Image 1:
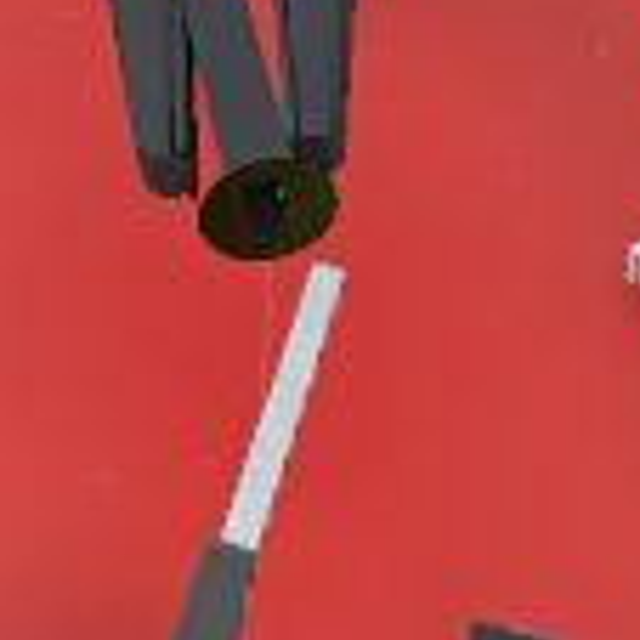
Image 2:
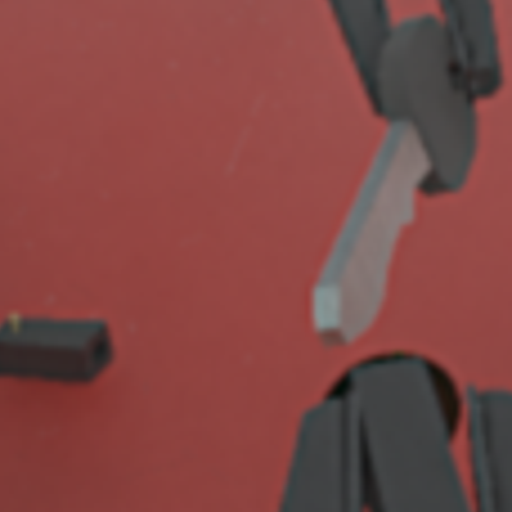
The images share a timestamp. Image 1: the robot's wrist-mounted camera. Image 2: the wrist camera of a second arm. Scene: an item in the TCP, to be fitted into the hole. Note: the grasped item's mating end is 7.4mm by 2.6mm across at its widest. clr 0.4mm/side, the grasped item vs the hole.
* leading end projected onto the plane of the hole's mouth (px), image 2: (347, 405)
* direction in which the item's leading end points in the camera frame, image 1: [0.33, -0.58, 0.74]

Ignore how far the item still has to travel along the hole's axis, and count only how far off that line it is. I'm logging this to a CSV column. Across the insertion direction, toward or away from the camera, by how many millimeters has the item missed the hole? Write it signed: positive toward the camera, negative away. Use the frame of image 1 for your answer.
1.8

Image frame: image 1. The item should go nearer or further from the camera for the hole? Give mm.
Further, 1.8 mm.

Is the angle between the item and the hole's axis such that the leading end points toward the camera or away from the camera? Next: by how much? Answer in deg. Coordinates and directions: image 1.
away, 7°
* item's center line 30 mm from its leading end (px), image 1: (240, 545)
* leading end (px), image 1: (329, 272)
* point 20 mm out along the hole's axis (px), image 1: (311, 377)
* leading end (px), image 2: (331, 337)
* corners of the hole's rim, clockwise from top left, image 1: (243, 185), (279, 177), (292, 236), (257, 244)
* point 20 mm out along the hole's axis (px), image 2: (358, 297)
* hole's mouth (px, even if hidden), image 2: (390, 416)

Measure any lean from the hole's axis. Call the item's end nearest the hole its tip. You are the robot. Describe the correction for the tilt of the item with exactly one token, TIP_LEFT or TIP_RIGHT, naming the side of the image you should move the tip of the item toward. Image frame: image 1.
TIP_LEFT

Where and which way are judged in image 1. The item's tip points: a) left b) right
b
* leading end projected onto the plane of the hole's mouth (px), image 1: (305, 187)

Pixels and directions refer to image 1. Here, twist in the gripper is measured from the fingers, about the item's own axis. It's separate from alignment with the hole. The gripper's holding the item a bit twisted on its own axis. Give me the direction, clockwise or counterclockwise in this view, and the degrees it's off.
Clockwise, 9°
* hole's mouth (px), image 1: (268, 211)

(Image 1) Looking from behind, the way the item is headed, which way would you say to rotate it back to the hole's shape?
Counterclockwise.

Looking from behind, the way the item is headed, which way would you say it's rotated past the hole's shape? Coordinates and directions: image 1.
Clockwise.
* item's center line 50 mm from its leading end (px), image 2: (441, 77)

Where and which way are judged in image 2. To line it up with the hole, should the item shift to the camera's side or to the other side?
the other side

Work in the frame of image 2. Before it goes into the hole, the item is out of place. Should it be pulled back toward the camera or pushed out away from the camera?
Pushed out

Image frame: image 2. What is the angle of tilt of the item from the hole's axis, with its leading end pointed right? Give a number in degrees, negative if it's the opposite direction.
-25

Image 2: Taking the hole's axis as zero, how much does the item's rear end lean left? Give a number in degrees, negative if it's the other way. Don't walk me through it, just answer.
-25
